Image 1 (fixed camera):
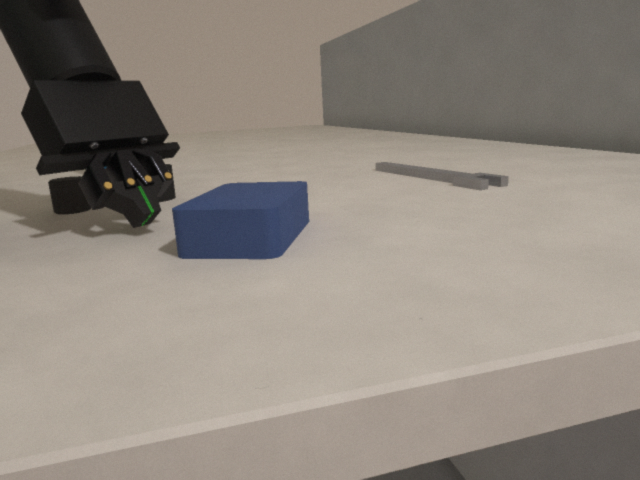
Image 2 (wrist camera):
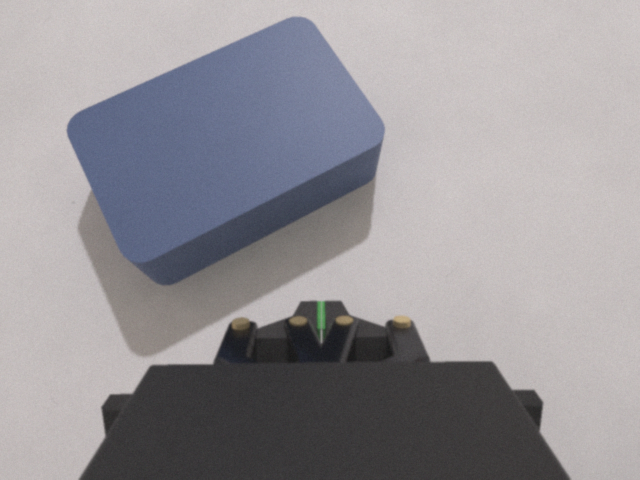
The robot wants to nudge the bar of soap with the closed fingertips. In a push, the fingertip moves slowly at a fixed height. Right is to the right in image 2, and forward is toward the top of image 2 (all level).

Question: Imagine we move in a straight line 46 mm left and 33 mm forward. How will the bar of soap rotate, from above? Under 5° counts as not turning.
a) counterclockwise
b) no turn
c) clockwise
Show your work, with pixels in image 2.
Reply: The push goes from (321, 328) to (181, 228).
In image 2, it goes mostly left.
The center of mass is at (232, 149).
The push's line passes below the center of mass.
Pushing left, below the center of mass, turns it clockwise.
Answer: c
